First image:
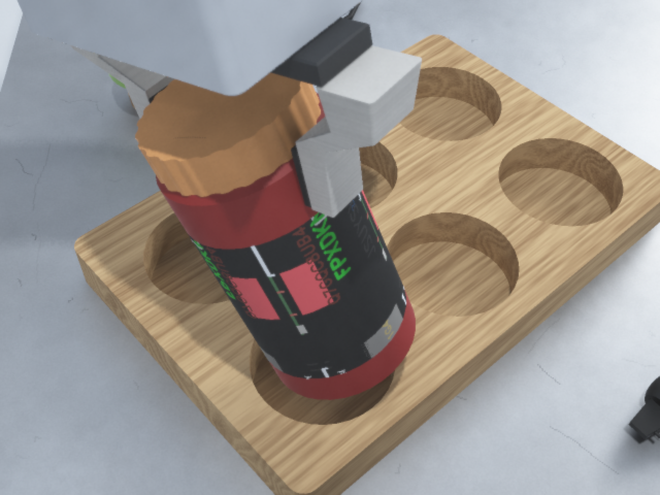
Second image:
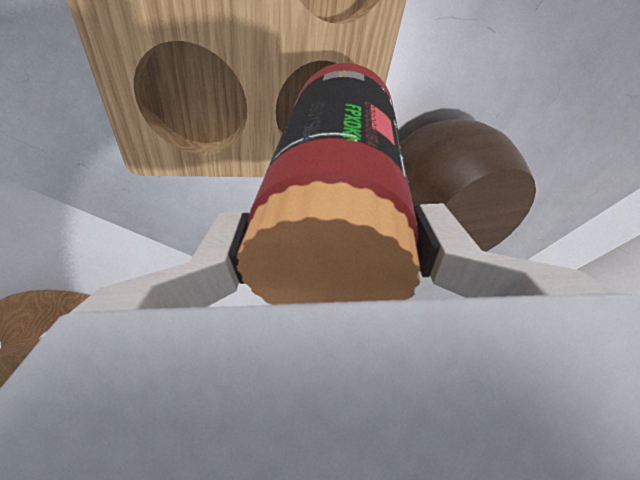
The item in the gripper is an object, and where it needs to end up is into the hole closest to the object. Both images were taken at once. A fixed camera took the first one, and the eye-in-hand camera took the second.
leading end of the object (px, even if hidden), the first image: (345, 340)
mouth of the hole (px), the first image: (322, 358)
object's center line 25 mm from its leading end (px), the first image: (319, 292)
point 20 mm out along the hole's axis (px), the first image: (322, 327)
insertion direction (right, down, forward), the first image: [0.00, 0.64, 0.77]
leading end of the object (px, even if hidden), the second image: (343, 117)
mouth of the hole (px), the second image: (321, 114)
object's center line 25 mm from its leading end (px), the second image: (341, 141)
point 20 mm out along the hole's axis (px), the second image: (330, 125)
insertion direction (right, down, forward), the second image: [-0.23, -0.63, 0.74]
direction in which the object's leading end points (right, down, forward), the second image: [0.11, -0.74, 0.66]
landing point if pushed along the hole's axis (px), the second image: (334, 109)
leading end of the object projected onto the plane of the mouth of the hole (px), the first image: (344, 367)
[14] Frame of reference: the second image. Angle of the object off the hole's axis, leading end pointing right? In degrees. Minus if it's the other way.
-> 19
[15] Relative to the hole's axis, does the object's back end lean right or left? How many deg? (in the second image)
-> 19 degrees left
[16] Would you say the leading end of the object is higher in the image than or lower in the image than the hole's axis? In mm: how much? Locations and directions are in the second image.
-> 2.5 mm higher
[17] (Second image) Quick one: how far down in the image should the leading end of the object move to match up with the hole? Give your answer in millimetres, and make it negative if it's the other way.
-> 2.5
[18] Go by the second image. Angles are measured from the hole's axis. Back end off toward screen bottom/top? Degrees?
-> Toward screen bottom, 8°
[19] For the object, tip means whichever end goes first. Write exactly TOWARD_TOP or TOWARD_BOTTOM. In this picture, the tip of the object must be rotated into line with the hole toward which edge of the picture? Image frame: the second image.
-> TOWARD_BOTTOM
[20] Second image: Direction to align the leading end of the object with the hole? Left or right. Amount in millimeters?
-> 8.1 mm left
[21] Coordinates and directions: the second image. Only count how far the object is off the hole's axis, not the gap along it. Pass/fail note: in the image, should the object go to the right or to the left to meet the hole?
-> To the left
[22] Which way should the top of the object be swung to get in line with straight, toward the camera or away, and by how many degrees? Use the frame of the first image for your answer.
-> Toward the camera, 7°
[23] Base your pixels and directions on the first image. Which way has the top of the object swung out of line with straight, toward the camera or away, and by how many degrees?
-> Away from the camera, 7°
